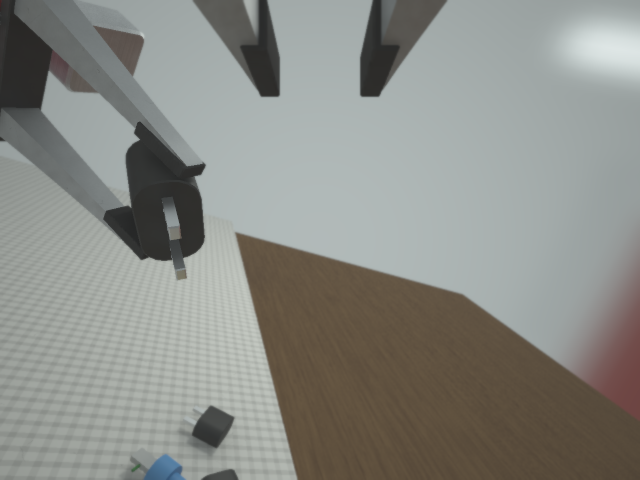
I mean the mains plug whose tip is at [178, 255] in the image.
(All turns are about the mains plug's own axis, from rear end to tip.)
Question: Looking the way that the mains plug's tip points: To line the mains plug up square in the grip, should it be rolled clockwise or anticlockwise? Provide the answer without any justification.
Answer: Anticlockwise
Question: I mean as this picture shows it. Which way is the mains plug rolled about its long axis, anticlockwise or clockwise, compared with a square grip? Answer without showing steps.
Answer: Anticlockwise
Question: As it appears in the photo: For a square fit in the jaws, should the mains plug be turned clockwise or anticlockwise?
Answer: Clockwise
